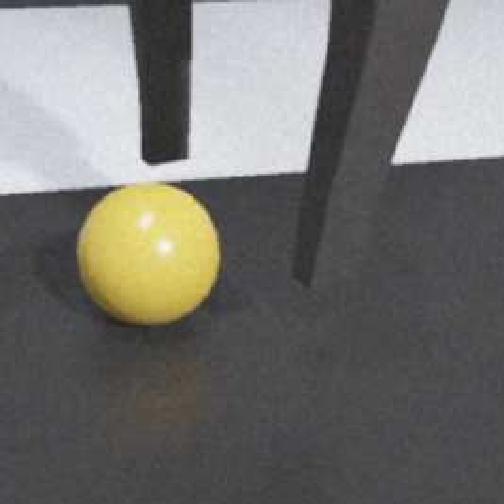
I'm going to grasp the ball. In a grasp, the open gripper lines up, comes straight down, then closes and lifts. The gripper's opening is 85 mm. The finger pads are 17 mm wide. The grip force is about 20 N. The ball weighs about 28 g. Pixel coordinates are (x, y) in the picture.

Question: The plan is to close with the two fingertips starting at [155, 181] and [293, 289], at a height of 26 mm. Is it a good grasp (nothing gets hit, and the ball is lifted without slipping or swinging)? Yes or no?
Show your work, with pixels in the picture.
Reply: Way in: clear.
The fingers overlap it by 12 mm from their tips.
They meet a corner or a slope.
That's too steep for friction to hold.
Answer: No
